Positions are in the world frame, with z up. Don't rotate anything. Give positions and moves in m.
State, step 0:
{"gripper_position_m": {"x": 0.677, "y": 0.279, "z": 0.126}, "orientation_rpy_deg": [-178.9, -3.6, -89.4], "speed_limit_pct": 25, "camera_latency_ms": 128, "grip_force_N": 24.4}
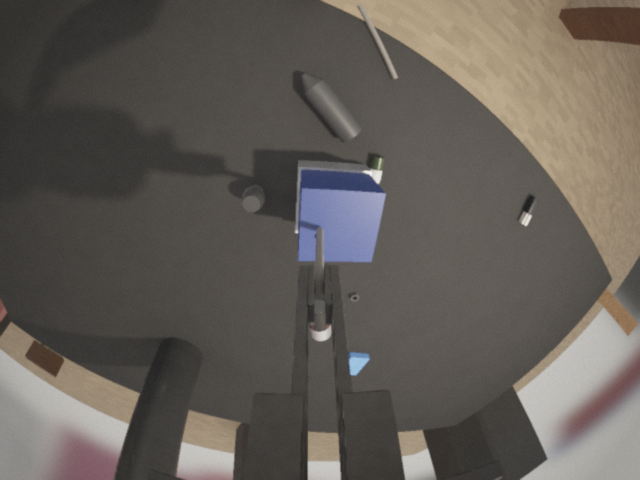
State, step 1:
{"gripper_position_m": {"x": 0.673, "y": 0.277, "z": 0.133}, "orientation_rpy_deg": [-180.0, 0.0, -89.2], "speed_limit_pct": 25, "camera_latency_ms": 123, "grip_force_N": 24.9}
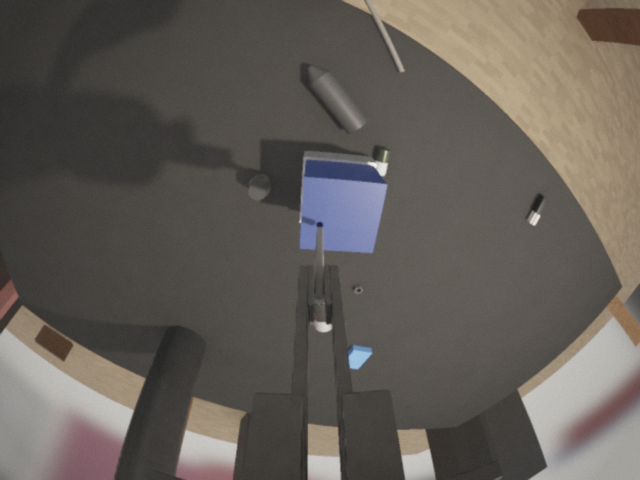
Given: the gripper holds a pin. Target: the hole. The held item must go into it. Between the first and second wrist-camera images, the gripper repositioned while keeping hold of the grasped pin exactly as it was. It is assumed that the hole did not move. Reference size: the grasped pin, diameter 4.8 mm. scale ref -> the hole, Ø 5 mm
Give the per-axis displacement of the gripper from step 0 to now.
{"x": -0.004, "y": -0.002, "z": 0.007}
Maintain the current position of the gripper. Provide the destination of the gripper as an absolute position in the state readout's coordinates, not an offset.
{"x": 0.673, "y": 0.277, "z": 0.133}
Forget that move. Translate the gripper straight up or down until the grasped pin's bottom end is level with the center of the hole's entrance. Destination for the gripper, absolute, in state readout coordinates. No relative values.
{"x": 0.673, "y": 0.277, "z": 0.124}
